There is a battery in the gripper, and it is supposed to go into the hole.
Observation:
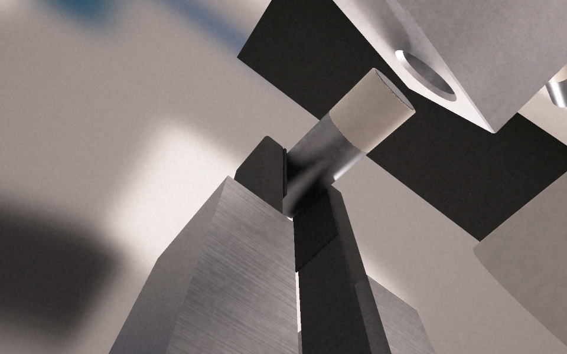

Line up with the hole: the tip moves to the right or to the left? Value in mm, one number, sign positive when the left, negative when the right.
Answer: -4.5
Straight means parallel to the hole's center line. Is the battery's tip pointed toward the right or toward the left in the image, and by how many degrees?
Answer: Toward the right, 6°
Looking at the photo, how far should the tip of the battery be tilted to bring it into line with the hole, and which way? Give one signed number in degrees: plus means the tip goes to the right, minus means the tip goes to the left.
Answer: -6°
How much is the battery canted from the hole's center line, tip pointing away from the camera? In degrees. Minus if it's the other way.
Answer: -14
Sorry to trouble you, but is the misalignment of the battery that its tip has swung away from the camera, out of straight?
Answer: No
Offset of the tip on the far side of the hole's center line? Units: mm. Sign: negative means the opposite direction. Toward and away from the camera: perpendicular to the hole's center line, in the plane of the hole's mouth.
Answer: 1.4
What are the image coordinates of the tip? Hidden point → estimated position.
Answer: (395, 89)
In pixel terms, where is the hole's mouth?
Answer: (425, 76)
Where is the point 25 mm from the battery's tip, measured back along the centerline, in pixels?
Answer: (342, 138)
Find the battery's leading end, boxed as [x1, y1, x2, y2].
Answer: [373, 66, 416, 112]
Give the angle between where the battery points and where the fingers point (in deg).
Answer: 99
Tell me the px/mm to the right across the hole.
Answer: 3.1
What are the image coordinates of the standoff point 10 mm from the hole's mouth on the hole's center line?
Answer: (403, 100)
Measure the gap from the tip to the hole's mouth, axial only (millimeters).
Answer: 8.8
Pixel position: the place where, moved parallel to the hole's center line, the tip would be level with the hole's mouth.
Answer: (413, 68)
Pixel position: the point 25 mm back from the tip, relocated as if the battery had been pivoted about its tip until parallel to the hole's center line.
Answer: (344, 144)
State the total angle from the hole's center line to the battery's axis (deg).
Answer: 15
